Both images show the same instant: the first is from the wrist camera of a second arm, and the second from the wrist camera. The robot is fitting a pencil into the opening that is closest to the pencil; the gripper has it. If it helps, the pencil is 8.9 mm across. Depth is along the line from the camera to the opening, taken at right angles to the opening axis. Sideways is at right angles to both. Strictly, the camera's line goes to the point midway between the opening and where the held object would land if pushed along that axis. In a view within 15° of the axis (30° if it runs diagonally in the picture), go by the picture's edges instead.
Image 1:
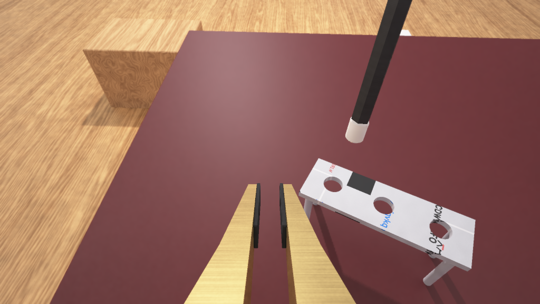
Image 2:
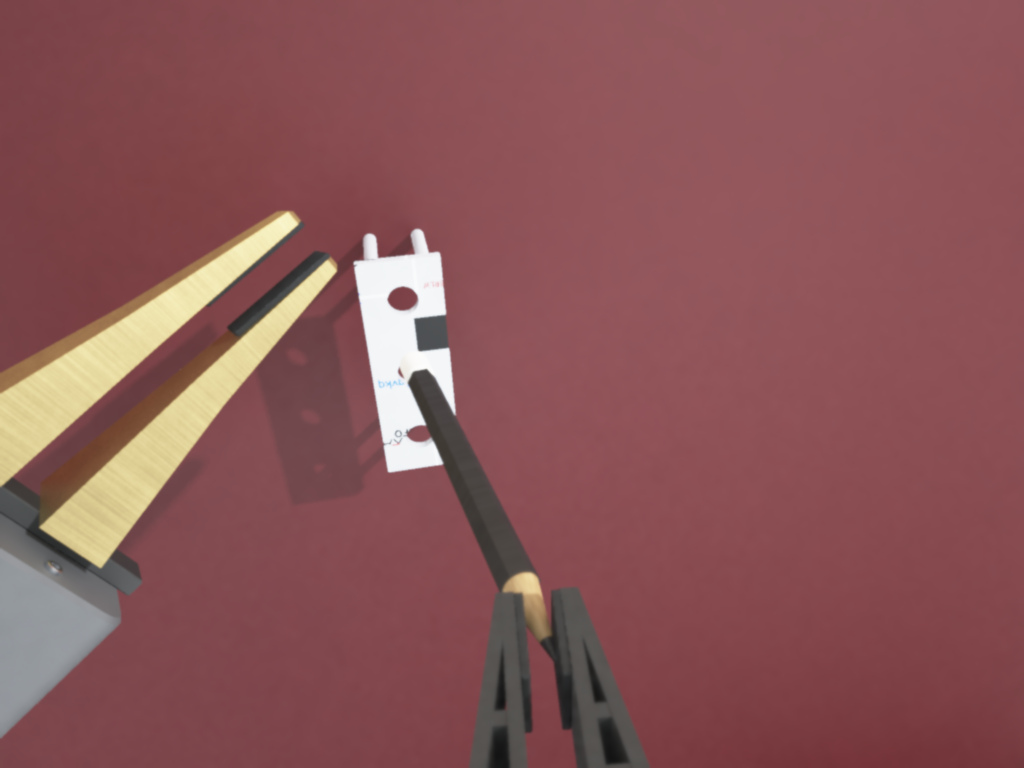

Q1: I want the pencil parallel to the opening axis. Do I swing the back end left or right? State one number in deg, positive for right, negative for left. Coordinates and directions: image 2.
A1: -8.3

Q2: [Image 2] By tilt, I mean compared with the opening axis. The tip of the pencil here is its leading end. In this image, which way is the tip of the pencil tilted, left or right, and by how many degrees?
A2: Left, 8.3 degrees

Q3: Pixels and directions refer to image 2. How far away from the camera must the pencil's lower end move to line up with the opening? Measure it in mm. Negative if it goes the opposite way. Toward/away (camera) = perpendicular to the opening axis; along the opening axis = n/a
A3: -3.7

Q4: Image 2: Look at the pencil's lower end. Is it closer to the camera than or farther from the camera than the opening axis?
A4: Farther

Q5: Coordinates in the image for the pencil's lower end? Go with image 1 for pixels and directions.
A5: (353, 138)

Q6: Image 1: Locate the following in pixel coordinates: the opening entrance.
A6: (333, 184)

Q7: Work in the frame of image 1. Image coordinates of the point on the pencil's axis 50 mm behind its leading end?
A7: (387, 37)

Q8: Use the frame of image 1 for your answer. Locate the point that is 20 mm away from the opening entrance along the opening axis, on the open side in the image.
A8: (339, 162)

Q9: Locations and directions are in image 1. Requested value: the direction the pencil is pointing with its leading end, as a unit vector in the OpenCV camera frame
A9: [-0.08, 0.76, 0.65]

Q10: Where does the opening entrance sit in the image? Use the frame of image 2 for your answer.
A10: (403, 300)

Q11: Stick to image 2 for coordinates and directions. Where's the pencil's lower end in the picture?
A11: (412, 362)

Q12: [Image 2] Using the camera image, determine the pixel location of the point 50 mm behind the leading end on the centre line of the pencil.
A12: (454, 449)

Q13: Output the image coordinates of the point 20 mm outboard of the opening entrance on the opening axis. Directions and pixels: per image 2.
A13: (406, 324)

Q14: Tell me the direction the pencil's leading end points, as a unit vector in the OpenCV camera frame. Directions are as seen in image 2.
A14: [-0.34, -0.49, 0.80]

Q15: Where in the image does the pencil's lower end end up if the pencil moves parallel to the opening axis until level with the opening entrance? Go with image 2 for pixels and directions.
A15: (404, 310)

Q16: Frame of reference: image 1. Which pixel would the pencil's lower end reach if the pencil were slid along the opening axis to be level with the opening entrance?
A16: (339, 186)

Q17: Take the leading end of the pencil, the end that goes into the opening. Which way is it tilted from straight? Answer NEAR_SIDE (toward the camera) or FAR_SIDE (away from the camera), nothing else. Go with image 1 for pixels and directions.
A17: NEAR_SIDE

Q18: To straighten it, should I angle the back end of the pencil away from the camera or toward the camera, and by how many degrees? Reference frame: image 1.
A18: Toward the camera, 8.2 degrees
